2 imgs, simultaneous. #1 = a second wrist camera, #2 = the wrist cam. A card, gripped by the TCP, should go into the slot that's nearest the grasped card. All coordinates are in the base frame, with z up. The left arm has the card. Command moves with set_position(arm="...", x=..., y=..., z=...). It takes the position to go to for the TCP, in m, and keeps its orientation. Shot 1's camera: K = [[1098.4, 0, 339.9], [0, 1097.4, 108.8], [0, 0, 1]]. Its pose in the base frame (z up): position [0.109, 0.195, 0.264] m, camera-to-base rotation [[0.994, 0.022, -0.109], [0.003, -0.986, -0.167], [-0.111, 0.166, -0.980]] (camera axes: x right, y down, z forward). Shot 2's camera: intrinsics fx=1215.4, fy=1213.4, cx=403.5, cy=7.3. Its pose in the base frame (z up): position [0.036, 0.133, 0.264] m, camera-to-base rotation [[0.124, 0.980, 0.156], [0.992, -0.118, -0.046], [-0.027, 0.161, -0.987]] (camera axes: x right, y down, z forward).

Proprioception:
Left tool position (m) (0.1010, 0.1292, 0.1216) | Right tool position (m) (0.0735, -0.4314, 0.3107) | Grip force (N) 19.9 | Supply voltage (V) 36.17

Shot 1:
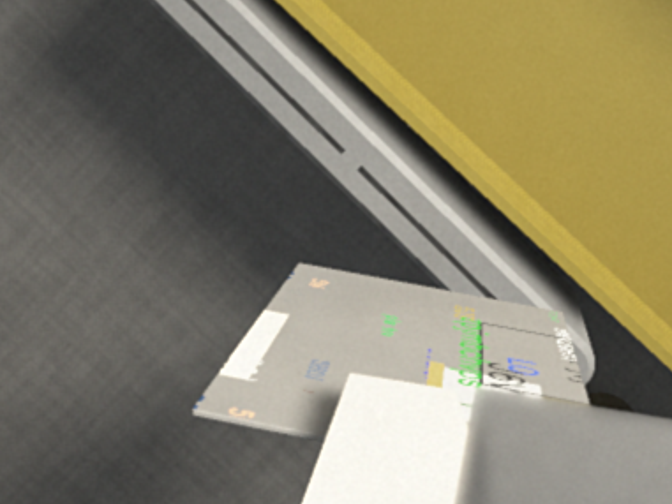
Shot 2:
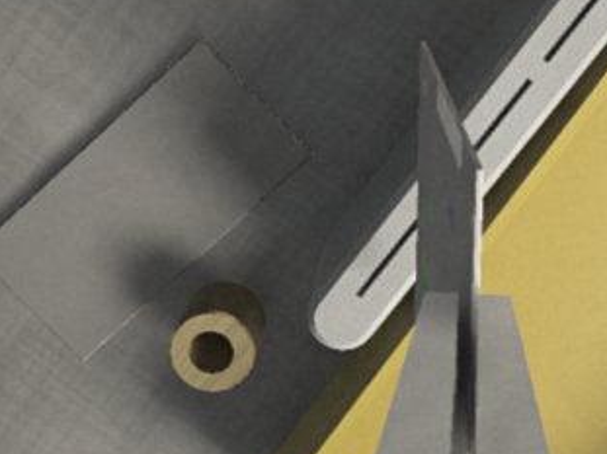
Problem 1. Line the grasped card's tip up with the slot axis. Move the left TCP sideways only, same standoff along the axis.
set_position(arm="left", x=0.1053, y=0.1330, z=0.1216)
